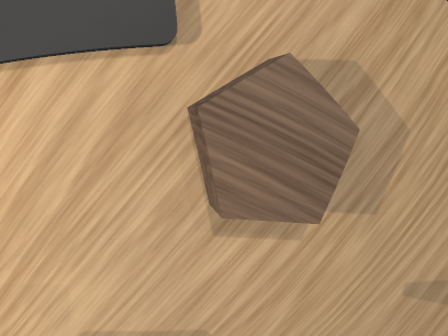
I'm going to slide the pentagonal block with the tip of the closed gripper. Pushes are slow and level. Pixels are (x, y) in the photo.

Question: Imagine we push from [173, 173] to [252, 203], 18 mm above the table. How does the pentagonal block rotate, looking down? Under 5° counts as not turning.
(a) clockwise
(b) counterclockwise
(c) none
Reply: b
